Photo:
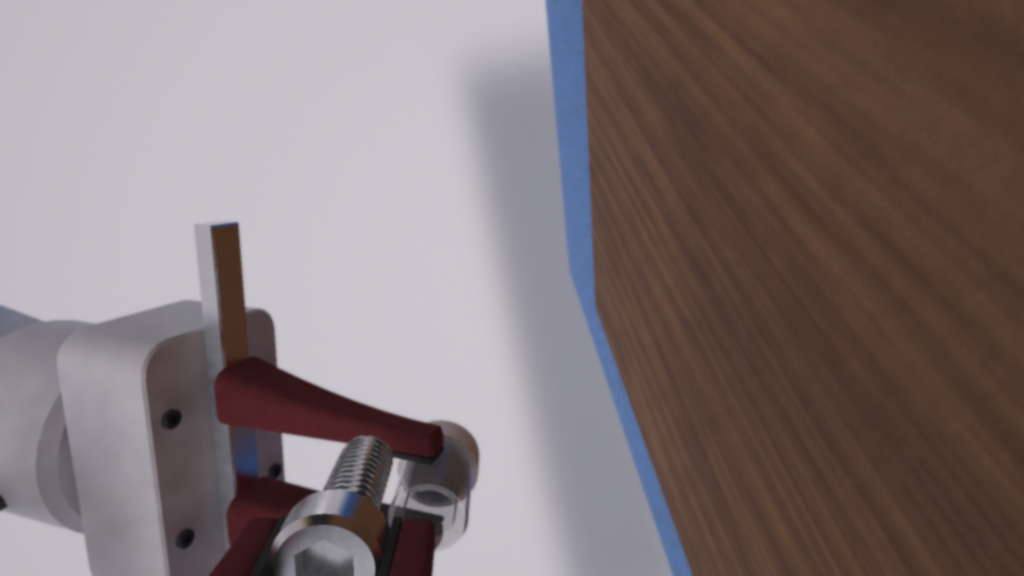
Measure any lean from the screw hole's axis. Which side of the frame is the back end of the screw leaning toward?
Right
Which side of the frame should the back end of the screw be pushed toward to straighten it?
Left
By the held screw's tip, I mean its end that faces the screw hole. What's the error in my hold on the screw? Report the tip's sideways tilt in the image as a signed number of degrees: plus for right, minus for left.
-2°
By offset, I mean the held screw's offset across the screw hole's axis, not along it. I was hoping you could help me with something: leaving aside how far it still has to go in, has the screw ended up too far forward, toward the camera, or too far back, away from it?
forward
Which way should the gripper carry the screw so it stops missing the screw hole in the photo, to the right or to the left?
It should carry it to the right.
